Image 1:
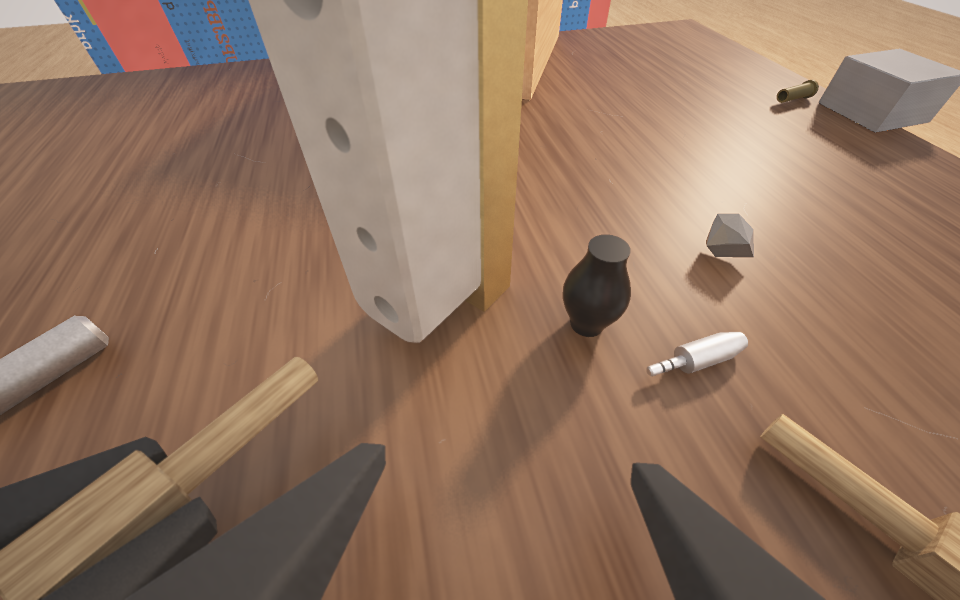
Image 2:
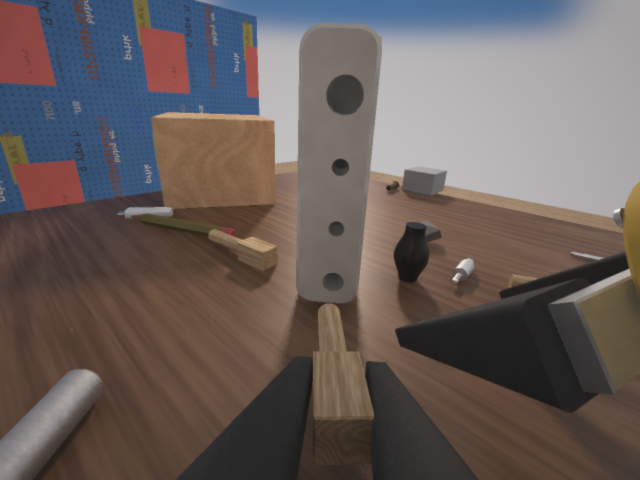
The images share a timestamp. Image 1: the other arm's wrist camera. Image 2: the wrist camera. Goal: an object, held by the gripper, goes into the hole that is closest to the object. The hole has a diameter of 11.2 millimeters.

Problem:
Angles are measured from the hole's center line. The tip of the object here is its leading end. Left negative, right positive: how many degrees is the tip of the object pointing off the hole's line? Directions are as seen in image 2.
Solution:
-6°
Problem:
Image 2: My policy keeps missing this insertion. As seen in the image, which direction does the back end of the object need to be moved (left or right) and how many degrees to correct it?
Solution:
Left, 6 degrees
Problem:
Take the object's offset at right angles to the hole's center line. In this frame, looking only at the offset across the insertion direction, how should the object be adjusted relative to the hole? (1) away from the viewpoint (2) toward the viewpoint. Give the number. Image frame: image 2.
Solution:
1
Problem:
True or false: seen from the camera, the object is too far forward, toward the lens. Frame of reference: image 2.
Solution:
True
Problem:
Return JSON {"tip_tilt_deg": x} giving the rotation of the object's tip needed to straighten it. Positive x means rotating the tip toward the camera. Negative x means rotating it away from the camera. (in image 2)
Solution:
{"tip_tilt_deg": 8}
